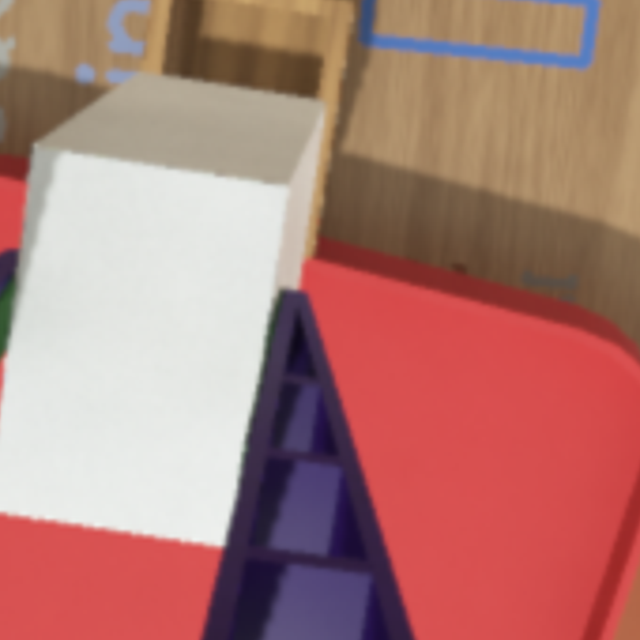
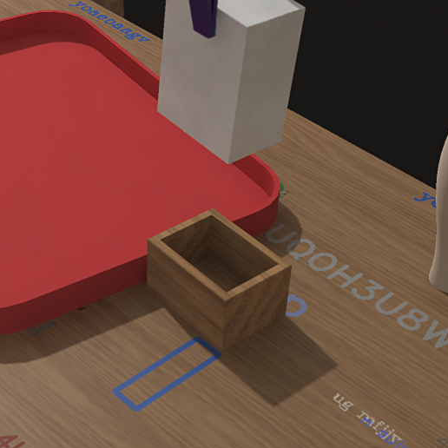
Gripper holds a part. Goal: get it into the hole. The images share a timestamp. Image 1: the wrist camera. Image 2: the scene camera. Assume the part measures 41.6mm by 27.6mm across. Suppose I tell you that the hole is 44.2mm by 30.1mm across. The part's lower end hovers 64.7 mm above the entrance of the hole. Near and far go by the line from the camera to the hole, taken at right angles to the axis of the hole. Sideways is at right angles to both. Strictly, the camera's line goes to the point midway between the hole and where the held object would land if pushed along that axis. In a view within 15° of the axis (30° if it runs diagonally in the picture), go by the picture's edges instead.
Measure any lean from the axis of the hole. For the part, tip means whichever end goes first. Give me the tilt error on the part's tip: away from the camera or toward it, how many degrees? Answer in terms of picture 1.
Away from the camera, 2.9°
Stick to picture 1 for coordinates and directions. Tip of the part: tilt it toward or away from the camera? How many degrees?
Toward, 2.9°
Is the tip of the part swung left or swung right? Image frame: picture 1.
It's swung right.
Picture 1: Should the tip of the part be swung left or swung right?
It should be swung left.
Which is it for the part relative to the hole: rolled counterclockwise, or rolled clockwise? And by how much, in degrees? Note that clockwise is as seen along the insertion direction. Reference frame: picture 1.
counterclockwise, 0.6 degrees
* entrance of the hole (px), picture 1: [235, 116]
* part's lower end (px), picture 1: [213, 224]
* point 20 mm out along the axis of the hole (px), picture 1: [221, 142]
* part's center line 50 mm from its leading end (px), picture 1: [146, 333]
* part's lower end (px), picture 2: [218, 126]
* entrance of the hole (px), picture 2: [218, 251]
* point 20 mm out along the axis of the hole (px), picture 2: [221, 214]
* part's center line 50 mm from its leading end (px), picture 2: [234, 7]
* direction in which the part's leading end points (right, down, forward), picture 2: [-0.11, 0.71, 0.69]
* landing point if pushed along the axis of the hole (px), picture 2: [211, 255]
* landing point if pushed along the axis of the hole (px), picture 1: [258, 119]
